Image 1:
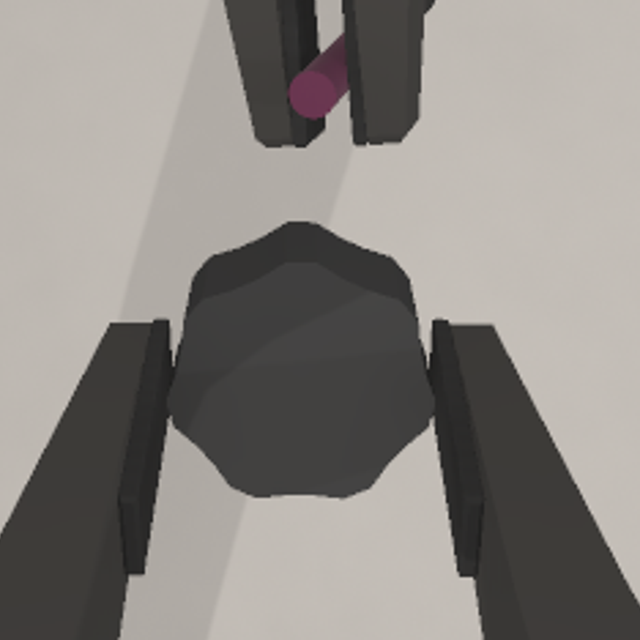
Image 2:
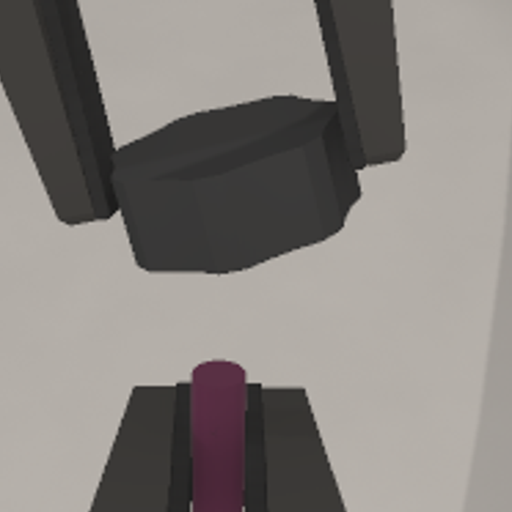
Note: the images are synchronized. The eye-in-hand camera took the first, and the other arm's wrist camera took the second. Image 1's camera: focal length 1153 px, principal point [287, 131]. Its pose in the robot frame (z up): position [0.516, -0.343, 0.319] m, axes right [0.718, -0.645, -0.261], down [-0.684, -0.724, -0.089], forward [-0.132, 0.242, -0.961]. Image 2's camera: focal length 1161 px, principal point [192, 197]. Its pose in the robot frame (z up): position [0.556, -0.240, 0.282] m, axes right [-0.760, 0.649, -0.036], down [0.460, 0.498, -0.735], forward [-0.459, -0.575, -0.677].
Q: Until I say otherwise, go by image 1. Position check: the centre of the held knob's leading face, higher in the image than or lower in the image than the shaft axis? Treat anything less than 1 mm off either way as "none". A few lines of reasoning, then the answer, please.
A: Leading end at [300, 337], shaft at [312, 95]
Gap along the axis ≈ 5.8 mm
Pushed straight on, it lands at [311, 318]
Its miss has a component of 223.3 px toward the bottom of the picture
Scale that way ≈ 6.98 px/mm
Offset = 223.3 / 6.98 = 32.0 mm
Final answer: lower

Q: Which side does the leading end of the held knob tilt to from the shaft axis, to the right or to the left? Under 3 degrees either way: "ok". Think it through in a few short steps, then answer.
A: Leading end at [300, 337]
10 mm back along its center line: [300, 374]
If it were straight, that would be at [280, 373]
The difference has a component of 19.7 px to the right
At about 7.77 px/mm, that's 19.7 / 7.77 = 2.5 mm
Its back end leans asin(2.5 / 10) = 14° that way, so its leading end points to the left
Final answer: left

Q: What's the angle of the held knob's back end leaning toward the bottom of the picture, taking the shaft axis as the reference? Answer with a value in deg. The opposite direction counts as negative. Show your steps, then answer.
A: Leading end at [300, 337]
10 mm back along its center line: [300, 374]
If it were straight, that would be at [280, 373]
The difference has a component of 0.4 px toward the bottom of the picture
At about 7.13 px/mm, that's 0.4 / 7.13 = 0.1 mm
Its back end leans asin(0.1 / 10) = 1° that way, so its leading end points toward the top of the picture
Final answer: 1

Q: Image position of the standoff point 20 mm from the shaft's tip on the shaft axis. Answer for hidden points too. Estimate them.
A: [269, 139]

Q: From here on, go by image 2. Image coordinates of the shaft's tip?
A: [218, 373]

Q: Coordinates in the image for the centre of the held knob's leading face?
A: [244, 224]

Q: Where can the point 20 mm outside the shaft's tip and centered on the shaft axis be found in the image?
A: [220, 215]

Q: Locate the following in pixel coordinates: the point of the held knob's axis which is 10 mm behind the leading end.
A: [227, 158]

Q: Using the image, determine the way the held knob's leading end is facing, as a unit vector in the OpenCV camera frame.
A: [0.25, 0.92, 0.31]

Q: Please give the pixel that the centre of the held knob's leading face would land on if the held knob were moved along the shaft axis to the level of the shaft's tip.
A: [244, 261]
